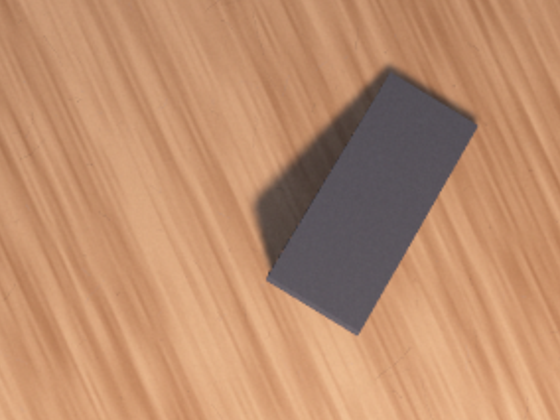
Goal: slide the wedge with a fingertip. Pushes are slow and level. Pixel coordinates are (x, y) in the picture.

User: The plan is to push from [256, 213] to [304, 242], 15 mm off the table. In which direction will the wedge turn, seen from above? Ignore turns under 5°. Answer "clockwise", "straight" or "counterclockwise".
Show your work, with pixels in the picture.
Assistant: In the picture, it goes mostly right.
The center of mass is at [358, 226].
The push's line passes below the center of mass.
Pushing right, below the center of mass, turns it counterclockwise.
Answer: counterclockwise
